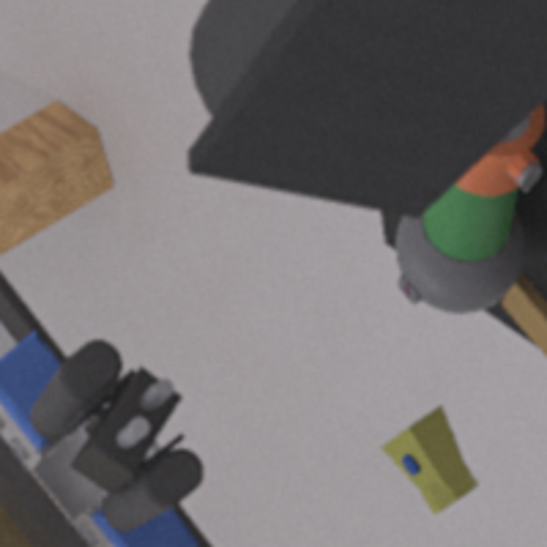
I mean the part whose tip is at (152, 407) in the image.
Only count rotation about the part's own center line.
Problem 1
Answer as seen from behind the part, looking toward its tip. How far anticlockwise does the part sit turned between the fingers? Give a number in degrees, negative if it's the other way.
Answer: -18
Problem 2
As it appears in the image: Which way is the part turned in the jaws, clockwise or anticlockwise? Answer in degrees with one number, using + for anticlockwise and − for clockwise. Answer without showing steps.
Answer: +18
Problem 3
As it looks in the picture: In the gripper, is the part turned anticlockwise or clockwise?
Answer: Anticlockwise
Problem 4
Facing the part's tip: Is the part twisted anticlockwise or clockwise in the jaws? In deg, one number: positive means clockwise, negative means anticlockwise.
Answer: -18
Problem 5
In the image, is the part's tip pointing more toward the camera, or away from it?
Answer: Toward
